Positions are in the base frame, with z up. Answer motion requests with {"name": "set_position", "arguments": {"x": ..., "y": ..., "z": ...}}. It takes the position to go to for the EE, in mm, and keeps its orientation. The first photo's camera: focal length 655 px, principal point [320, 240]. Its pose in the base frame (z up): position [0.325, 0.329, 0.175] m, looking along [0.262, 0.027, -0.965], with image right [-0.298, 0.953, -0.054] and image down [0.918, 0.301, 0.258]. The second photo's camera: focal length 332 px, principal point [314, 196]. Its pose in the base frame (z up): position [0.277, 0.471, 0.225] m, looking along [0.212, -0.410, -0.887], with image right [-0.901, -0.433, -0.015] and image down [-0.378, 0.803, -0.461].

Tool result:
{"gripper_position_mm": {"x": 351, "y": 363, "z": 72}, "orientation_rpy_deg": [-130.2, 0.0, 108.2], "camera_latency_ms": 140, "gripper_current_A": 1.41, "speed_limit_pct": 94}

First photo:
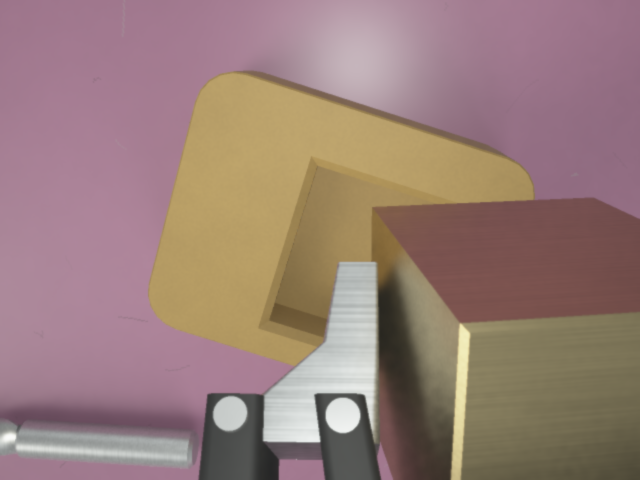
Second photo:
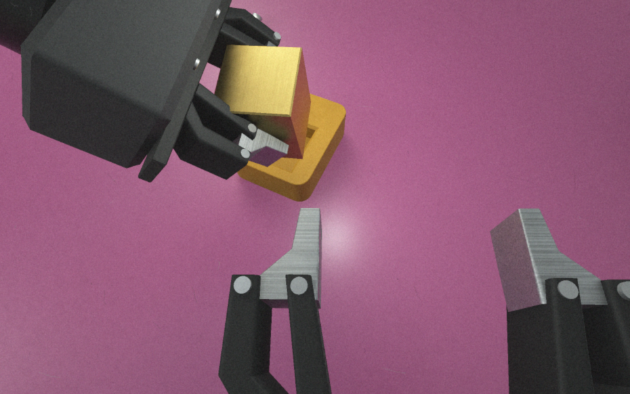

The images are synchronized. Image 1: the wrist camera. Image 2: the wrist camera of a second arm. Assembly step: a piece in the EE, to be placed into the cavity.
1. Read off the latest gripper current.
1.41 A
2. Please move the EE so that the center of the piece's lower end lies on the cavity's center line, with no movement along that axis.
{"name": "set_position", "arguments": {"x": 362, "y": 348, "z": 72}}
